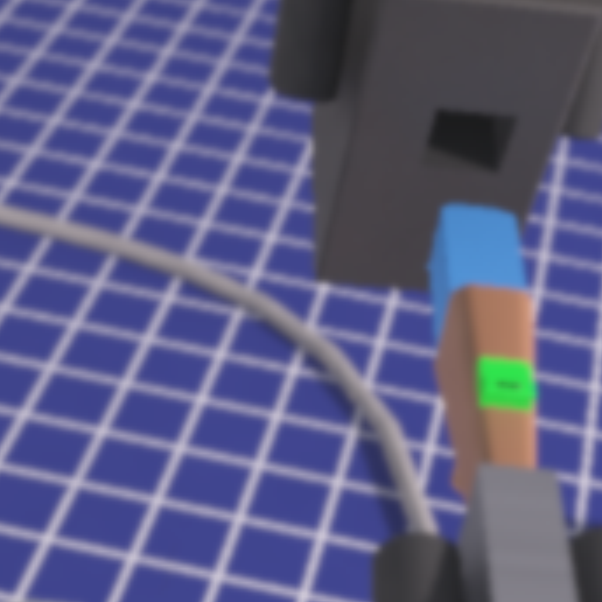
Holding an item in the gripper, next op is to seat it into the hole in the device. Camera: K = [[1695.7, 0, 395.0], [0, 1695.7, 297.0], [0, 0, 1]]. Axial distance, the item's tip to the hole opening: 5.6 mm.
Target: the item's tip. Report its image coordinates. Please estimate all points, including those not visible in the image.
(469, 223)
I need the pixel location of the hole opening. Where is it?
(468, 141)
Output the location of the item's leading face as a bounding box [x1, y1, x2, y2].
[445, 203, 493, 241]
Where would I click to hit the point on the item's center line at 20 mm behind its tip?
(485, 360)
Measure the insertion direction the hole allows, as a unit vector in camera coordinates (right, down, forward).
[-0.05, -0.78, 0.62]
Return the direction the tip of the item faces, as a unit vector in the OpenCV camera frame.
[-0.03, -0.61, 0.79]
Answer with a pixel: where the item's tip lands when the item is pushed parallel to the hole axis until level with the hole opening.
(465, 179)
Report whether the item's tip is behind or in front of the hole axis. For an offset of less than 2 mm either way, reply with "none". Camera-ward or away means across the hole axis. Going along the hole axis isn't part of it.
Behind
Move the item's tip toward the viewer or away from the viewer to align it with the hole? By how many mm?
5.1 mm toward
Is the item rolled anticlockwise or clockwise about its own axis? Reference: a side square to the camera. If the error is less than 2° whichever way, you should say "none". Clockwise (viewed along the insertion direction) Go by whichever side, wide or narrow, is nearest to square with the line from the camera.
Clockwise
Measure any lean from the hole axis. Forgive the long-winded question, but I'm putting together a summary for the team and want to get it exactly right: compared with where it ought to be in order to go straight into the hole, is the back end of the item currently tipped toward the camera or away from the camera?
Toward
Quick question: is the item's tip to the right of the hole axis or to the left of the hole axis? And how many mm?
0.7 mm left
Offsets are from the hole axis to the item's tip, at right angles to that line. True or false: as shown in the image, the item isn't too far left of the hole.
False
